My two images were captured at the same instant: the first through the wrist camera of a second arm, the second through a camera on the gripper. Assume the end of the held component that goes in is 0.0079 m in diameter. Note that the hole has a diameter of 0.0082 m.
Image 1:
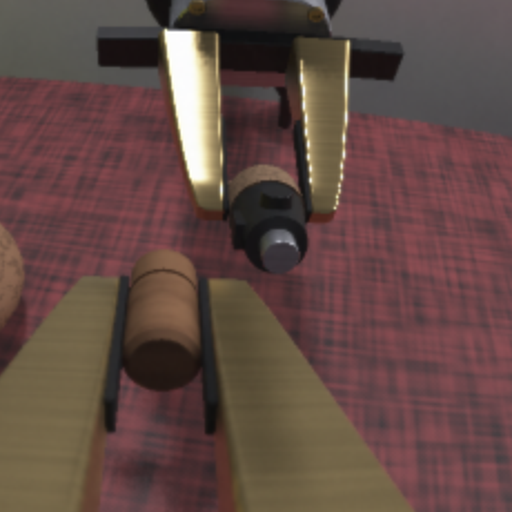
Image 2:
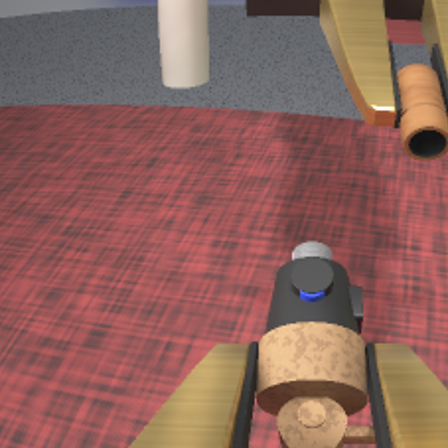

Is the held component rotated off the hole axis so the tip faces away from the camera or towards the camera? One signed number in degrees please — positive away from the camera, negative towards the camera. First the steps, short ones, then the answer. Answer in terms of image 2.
If it were straight, the held component would be seen about 53° from end-on
It's seen about 53° from end-on
Its rear end leans 53 - 53 = 0°
Final answer: 0
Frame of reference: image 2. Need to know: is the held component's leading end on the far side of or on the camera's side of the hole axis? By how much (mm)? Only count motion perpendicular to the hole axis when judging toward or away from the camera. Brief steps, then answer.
Image 2: tip at (312, 253), hole at (427, 144)
Image 1: tip at (281, 258), hole at (163, 277)
Let g be the gap along the axis, d the offset away from image 2's camera, and s the offset to the right in image 2
s ≈ -25.2 mm
In image 2 it looks 16.9 mm out along the axis: 0.68 g + 0.72 d + 0.11 s = 16.9
In image 1 it looks 4.5 mm out along the axis: 0.49 g - 0.86 d + 0.12 s = 4.5
Solving: g = 23.8 mm, d = 4.8 mm
Final answer: 4.8 mm to the far side
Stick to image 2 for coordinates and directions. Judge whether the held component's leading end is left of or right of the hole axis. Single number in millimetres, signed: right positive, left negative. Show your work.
Tip at (312, 253), hole at (427, 144)
Gap along the axis ≈ 23.8 mm
Pushed straight in, it lands at (313, 168)
Its miss has a component of 115.9 px left
Scale that way ≈ 4.6 px/mm
Offset = 115.9 / 4.6 = 25.2 mm
Final answer: -25.2
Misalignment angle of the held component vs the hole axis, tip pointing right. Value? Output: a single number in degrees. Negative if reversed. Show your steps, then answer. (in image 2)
Tip at (312, 253)
30 mm back along its center line: (311, 396)
If it were straight, that would be at (311, 396)
The difference has a component of 0.0 px left
At about 5.85 px/mm, that's 0.0 / 5.85 = 0.0 mm
Its rear end leans asin(0.0 / 30) = 0° that way
Final answer: 0
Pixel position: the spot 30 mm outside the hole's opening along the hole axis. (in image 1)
(165, 206)
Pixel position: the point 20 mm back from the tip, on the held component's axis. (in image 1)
(268, 218)
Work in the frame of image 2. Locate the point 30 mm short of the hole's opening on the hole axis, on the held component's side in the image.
(446, 255)
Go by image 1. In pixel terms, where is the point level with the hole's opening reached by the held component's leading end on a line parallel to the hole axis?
(301, 321)
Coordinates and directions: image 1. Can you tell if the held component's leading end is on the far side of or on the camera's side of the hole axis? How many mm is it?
13.3 mm to the far side
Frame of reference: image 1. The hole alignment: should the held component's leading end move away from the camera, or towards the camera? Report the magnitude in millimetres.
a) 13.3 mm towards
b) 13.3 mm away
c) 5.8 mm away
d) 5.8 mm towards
a
